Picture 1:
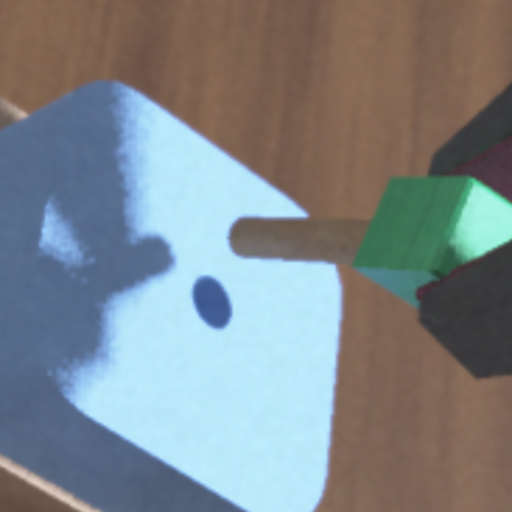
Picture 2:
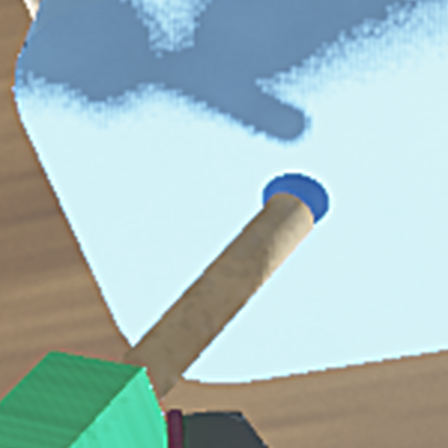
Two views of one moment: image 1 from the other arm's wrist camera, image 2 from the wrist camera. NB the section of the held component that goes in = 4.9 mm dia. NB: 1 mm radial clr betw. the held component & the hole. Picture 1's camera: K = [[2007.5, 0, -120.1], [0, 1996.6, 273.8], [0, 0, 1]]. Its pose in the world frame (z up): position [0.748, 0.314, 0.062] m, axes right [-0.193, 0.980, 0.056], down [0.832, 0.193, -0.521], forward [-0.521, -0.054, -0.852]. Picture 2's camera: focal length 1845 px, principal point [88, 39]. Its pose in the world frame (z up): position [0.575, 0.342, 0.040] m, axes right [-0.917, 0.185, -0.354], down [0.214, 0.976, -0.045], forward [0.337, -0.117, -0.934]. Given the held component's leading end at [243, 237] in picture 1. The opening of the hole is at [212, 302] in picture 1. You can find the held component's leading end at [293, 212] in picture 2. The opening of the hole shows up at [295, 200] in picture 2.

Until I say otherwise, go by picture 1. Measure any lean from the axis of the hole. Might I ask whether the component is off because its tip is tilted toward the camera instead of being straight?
No
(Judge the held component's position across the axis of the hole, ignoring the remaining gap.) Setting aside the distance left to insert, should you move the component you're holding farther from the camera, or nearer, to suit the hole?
Farther
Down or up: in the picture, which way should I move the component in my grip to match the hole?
down
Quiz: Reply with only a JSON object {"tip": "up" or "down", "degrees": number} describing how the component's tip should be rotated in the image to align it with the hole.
{"tip": "down", "degrees": 14.9}
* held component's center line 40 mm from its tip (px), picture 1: [485, 248]
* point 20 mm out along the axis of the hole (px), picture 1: [346, 248]
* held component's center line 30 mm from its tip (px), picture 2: [105, 419]
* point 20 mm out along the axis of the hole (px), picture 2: [276, 336]
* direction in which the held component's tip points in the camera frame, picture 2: [0.59, -0.51, 0.63]
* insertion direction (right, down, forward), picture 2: [0.18, -0.53, 0.83]
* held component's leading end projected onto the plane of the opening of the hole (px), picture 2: [301, 151]
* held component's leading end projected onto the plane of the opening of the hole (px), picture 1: [181, 263]
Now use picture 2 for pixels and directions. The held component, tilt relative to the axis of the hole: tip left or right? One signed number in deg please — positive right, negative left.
25.3
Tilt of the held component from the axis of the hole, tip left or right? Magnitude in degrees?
right, 25.3°
